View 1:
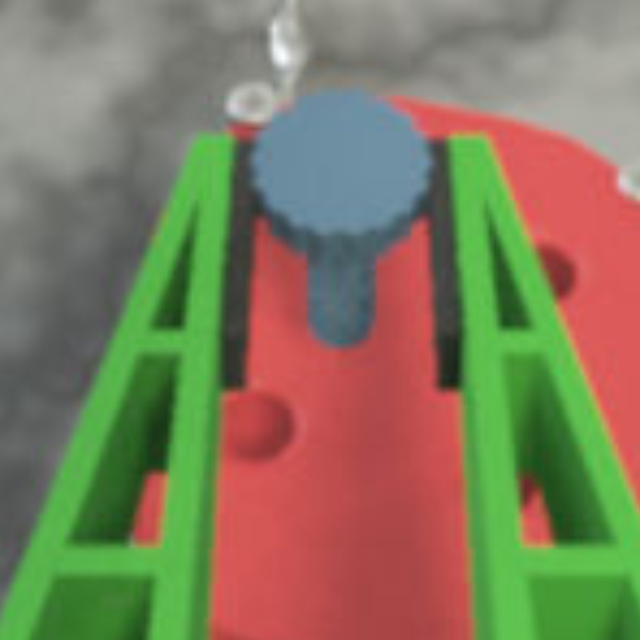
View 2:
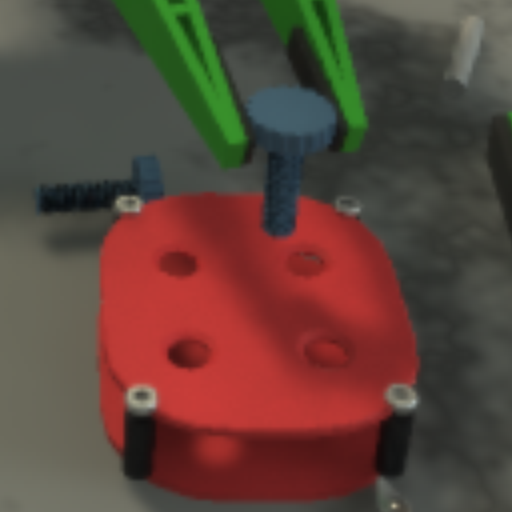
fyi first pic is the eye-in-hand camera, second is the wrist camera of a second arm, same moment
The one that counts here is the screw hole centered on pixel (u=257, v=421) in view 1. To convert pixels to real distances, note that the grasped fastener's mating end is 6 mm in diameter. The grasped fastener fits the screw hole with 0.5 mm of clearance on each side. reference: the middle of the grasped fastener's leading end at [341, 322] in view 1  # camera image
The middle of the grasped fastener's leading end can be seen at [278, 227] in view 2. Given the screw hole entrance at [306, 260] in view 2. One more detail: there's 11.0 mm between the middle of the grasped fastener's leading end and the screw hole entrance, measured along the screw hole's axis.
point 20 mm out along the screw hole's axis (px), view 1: [249, 299]
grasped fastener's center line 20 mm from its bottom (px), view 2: [288, 128]
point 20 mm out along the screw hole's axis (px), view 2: [317, 165]
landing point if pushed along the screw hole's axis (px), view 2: [272, 279]
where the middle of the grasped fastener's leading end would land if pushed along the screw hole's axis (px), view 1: [341, 387]
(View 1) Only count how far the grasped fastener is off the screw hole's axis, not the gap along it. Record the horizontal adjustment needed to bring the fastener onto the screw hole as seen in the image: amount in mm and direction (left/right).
7.8 mm left
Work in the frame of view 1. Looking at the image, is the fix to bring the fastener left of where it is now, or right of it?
The fix is to bring it left.
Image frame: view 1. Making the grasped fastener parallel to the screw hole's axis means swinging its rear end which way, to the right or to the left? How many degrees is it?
0.0 degrees
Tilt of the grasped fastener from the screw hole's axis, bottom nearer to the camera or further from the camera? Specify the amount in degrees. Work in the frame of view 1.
0.0 degrees
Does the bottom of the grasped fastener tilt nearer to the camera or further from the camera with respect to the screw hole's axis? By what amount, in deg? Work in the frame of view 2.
0.0 degrees
